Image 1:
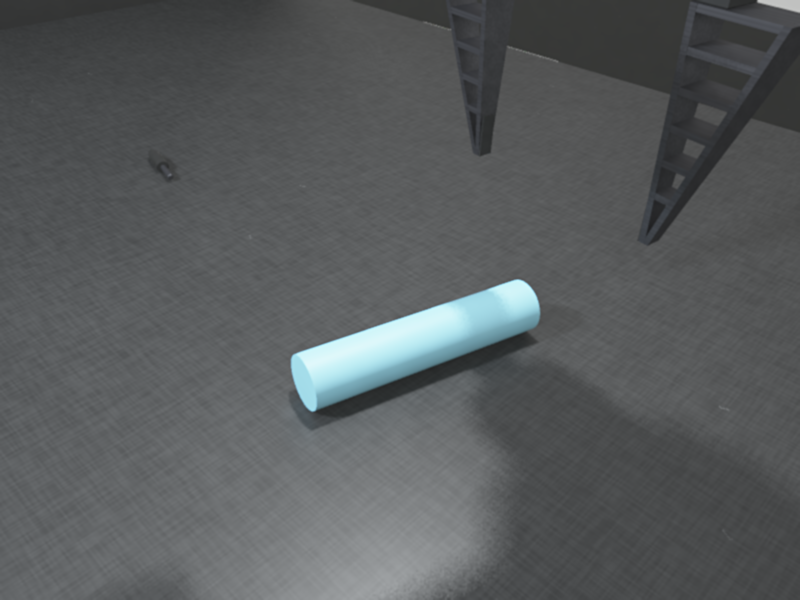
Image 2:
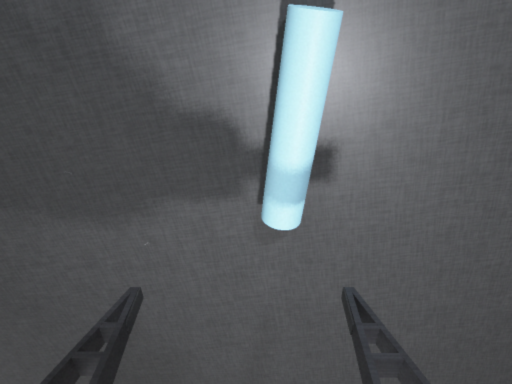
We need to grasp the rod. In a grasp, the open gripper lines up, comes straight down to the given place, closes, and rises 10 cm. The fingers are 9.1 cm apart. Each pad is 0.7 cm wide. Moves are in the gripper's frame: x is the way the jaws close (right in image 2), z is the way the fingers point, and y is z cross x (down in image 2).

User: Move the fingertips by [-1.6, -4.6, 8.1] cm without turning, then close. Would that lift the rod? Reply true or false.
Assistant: false

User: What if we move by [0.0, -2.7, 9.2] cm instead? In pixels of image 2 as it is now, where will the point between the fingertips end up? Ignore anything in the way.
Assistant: [247, 152]

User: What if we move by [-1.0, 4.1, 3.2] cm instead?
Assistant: [229, 298]
